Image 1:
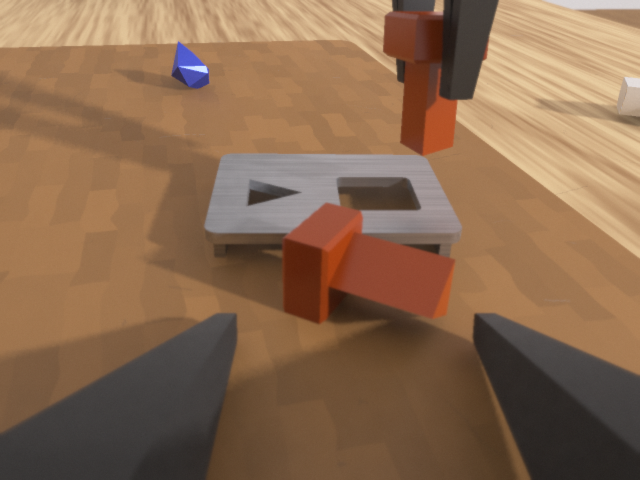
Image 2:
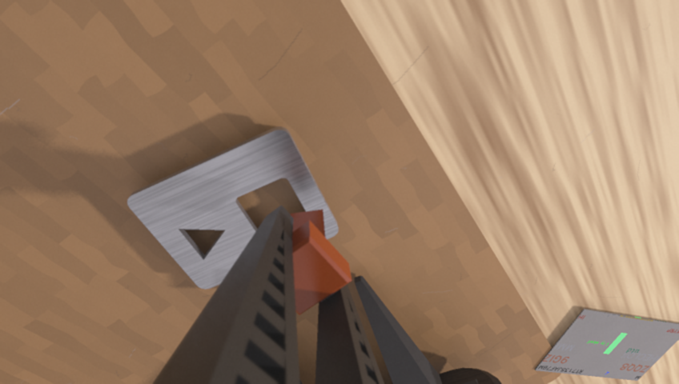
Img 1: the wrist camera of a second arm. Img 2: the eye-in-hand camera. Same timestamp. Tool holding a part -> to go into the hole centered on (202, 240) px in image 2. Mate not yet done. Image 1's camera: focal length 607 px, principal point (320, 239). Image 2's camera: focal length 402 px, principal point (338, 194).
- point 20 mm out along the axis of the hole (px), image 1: (264, 124)
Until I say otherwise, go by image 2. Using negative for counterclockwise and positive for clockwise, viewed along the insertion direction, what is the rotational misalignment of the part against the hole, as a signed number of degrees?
-13°
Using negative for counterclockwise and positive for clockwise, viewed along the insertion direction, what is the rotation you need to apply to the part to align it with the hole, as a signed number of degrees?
+13°
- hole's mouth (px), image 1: (266, 192)
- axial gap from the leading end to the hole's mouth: 14.4 mm
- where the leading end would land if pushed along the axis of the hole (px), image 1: (419, 196)
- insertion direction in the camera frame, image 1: [-0.03, 0.87, 0.50]
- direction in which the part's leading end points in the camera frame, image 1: [-0.01, 0.92, 0.39]
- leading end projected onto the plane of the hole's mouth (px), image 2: (302, 201)
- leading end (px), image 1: (425, 148)
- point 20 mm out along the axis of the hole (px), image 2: (193, 273)
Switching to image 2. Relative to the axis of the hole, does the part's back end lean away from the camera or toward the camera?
toward
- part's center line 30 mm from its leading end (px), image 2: (304, 270)
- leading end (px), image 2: (304, 222)
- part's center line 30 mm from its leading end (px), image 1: (434, 32)
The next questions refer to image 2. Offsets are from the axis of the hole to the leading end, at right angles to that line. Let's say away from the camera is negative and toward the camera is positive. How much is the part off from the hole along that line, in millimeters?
+22.2 mm
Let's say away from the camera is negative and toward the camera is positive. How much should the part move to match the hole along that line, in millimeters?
-22.2 mm
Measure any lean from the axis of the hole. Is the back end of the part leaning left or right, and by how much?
Left, 4°
